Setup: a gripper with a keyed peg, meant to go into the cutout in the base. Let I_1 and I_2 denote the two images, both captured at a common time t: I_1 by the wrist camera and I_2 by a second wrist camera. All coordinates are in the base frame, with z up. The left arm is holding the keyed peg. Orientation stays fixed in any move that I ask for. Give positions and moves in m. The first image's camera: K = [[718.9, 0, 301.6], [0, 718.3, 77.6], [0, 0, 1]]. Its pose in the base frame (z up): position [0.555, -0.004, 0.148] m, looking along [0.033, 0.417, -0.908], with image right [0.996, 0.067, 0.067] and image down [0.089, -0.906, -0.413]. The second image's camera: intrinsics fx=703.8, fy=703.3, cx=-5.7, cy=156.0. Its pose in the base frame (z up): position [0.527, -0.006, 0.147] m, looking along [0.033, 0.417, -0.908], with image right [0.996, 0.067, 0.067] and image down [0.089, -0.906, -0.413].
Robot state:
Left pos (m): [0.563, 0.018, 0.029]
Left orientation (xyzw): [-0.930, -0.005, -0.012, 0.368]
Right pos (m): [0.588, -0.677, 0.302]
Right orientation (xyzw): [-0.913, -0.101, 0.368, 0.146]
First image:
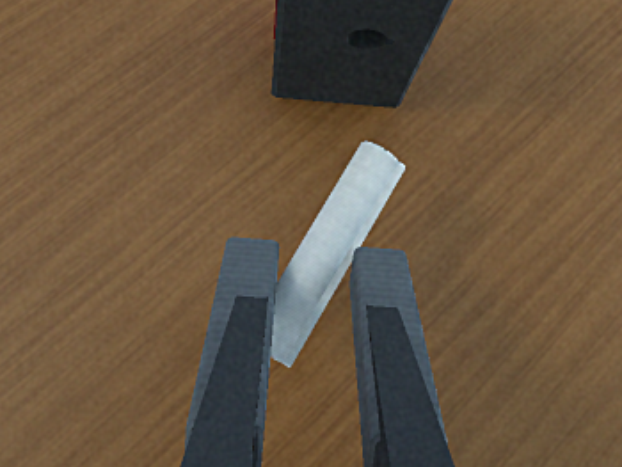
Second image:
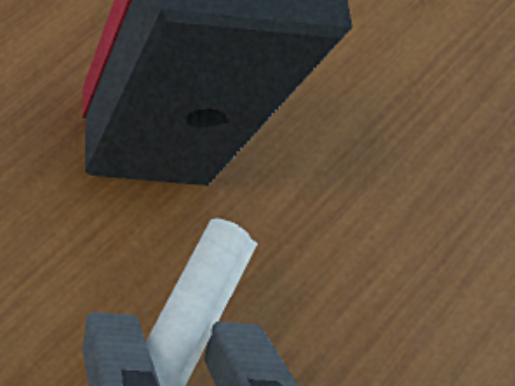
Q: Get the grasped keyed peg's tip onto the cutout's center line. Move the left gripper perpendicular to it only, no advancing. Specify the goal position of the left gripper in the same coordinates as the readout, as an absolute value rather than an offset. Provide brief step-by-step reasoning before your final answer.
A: Now at [0.563, 0.018, 0.029]
Move by [-0.003, 0.000, -0.001]
x: 0.563 - 0.003 = 0.560
y: 0.018 + 0.000 = 0.018
z: 0.029 - 0.001 = 0.028
Final answer: [0.560, 0.018, 0.028]
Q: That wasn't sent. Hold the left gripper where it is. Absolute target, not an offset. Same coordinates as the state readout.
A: [0.563, 0.018, 0.029]
